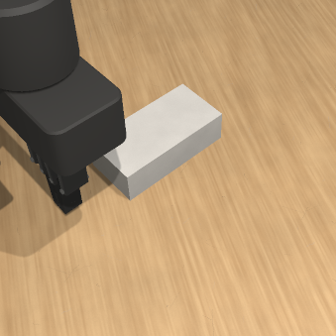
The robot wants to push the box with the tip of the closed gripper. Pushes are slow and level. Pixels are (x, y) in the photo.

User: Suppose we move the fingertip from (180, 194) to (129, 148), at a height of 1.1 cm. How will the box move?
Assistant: It slides, and turns clockwise by about 40° (seen from above).
